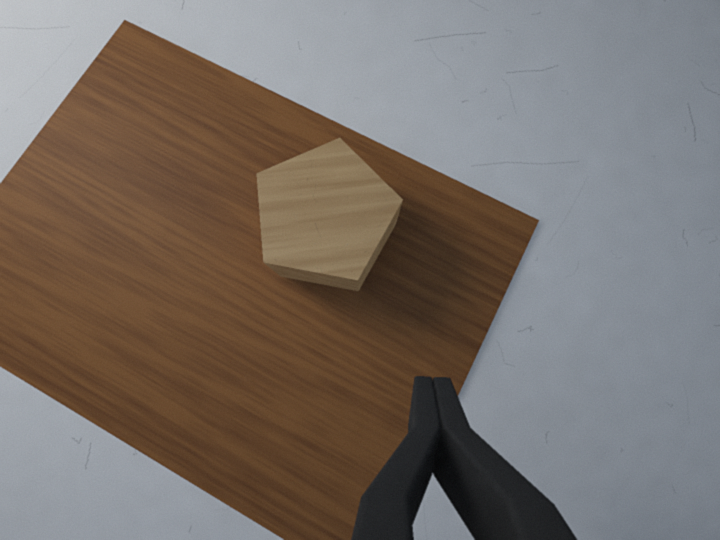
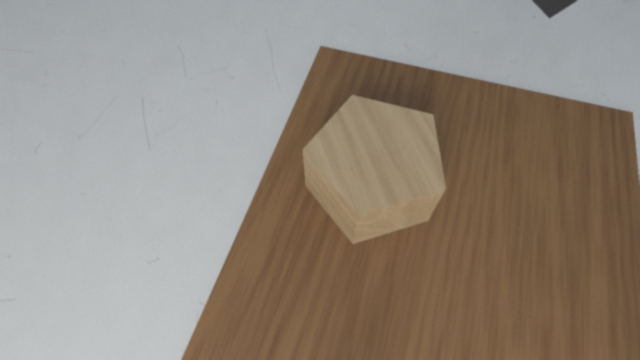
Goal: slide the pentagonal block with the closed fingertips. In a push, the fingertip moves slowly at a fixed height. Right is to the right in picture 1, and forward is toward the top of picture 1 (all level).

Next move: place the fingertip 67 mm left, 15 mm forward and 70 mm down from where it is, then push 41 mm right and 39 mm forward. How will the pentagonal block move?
It slides, and turns counterclockwise by about 20° (seen from above).
